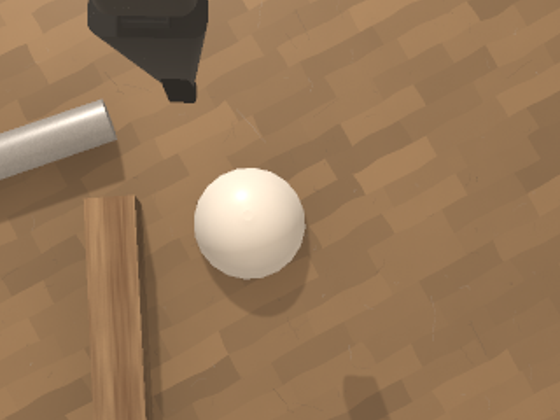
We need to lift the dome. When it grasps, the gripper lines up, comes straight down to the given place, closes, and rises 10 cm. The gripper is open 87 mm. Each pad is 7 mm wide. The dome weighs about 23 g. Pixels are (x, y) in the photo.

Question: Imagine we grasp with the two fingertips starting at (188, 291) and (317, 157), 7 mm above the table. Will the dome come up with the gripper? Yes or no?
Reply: Yes
